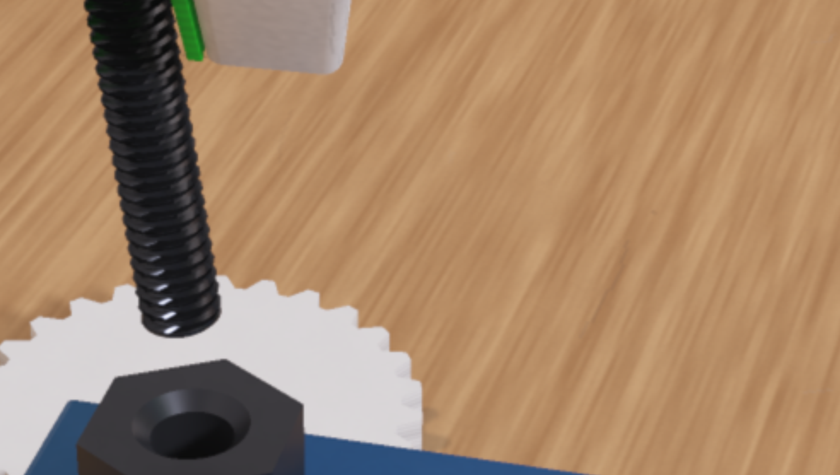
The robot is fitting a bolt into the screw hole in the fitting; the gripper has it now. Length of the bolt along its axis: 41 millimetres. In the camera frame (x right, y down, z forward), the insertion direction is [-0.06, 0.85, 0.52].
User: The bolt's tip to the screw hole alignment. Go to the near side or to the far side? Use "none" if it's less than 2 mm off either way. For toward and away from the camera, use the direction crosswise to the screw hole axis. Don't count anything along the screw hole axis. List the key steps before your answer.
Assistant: Leading end at [182, 317], screw hole at [191, 423]
Gap along the axis ≈ 9.1 mm
Pushed straight in, it lands at [186, 418]
Its miss has a component of 5.0 px to the far side
Scale that way ≈ 8.13 px/mm
Offset = 5.0 / 8.13 = 0.6 mm
=> none
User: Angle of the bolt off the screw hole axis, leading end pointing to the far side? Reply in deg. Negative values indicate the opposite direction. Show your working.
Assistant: If it were straight, the bolt would be seen about 55° from end-on
It's seen about 57° from end-on
Its upper end leans 57 - 55 = 2° to the far side, so its leading end points to the near side
=> -2
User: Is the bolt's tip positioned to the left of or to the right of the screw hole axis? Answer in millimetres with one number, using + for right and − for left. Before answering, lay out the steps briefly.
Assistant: Leading end at [182, 317], screw hole at [191, 423]
Gap along the axis ≈ 9.1 mm
Pushed straight in, it lands at [186, 418]
Its miss has a component of 4.8 px left
Scale that way ≈ 13.72 px/mm
Offset = 4.8 / 13.72 = 0.3 mm
=> -0.3
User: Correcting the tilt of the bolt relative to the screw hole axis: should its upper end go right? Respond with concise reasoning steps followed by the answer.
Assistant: Leading end at [182, 317]
20 mm back along its center line: [140, 76]
If it were straight, that would be at [171, 76]
The difference has a component of 31.3 px left
At about 14.86 px/mm, that's 31.3 / 14.86 = 2.1 mm
Its upper end leans asin(2.1 / 20) = 6° that way, so its leading end points right
=> yes
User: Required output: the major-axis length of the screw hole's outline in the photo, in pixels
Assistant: 85 px
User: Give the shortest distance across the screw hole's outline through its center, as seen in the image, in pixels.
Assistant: 50 px
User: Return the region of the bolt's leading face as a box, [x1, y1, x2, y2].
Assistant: [142, 295, 221, 340]
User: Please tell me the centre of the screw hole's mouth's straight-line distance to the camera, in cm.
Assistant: 20.0 cm
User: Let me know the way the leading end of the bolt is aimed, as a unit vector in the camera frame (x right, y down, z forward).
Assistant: [0.05, 0.86, 0.51]
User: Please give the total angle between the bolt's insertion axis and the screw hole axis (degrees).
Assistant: 6 degrees
